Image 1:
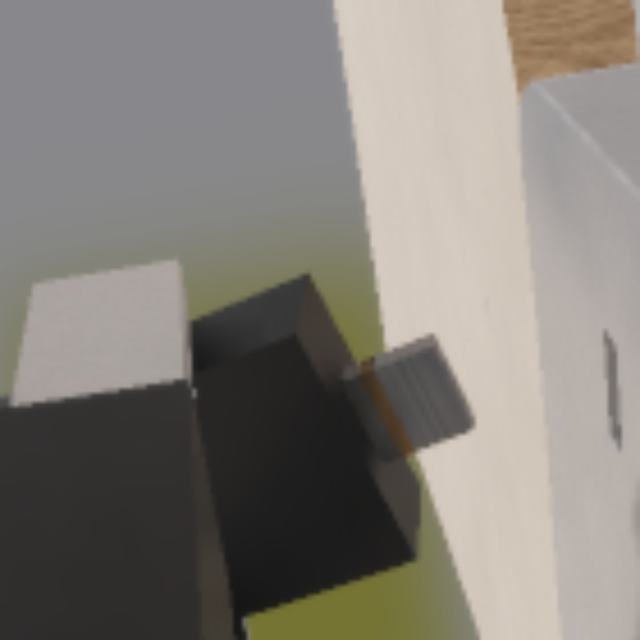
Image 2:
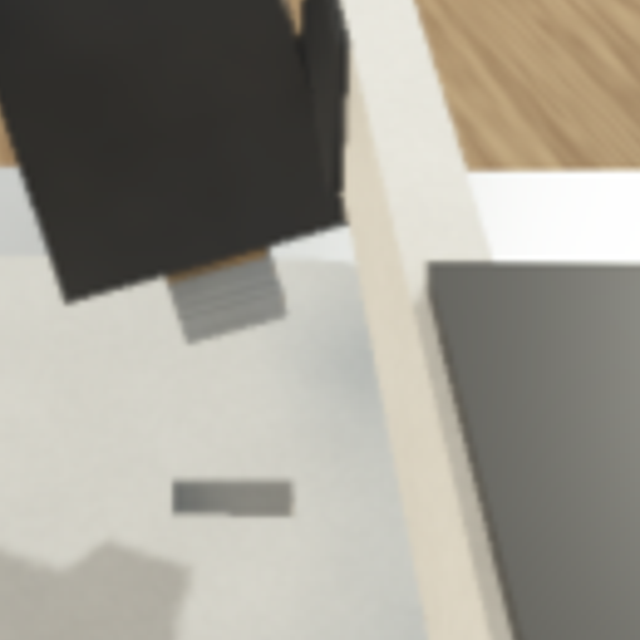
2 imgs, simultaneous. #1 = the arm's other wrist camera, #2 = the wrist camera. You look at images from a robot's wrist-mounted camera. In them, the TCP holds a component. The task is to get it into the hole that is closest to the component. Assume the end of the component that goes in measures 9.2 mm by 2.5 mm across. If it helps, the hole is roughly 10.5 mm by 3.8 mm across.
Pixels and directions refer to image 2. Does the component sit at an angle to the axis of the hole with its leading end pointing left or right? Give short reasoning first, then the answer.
Leading end at (237, 323)
20 mm back along its center line: (168, 113)
If it were straight, that would be at (242, 126)
The difference has a component of 75.7 px left
At about 11.86 px/mm, that's 75.7 / 11.86 = 6.4 mm
Its rear end leans asin(6.4 / 20) = 19° that way, so its leading end points right
Answer: Right
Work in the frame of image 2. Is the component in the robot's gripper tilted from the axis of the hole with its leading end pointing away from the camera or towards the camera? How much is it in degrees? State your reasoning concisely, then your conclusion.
If it were straight, the component would be seen about 50° from end-on
It's seen about 61° from end-on
Its rear end leans 61 - 50 = 11° away from the camera, so its leading end points towards the camera
Answer: Towards, 11°
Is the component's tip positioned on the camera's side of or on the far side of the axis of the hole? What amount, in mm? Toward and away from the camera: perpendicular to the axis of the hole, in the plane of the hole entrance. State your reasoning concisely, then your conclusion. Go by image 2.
Image 2: leading end at (237, 323), hole at (233, 497)
Image 1: leading end at (455, 381), hole at (613, 390)
Let g be the gap along the axis, d the offset away from image 2's camera, and s the offset to the right in image 2
s ≈ -0.1 mm
In image 2 it looks 13.5 mm out along the axis: 0.7 g + 0.71 d = 13.5
In image 1 it looks 13.5 mm out along the axis: 0.98 g + 0.18 d - 0.12 s = 13.5
Solving: g = 12.5 mm, d = 6.6 mm
Answer: Far side, 6.6 mm
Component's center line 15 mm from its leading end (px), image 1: (302, 439)
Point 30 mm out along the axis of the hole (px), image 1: (266, 454)
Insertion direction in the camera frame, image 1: [0.98, -0.17, -0.07]
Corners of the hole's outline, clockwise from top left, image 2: (172, 479), (292, 480), (296, 516), (173, 515)
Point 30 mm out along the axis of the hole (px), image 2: (241, 202)
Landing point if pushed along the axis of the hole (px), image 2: (234, 440)
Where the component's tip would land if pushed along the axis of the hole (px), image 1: (593, 355)
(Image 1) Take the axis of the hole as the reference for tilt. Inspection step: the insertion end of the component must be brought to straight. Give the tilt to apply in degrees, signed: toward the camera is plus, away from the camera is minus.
-18°
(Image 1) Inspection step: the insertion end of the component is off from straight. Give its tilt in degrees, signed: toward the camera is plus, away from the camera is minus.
18°
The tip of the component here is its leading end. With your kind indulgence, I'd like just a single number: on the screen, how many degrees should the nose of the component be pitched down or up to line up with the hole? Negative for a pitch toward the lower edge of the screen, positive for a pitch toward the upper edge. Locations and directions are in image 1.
-10°
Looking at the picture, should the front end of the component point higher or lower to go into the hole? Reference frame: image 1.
lower
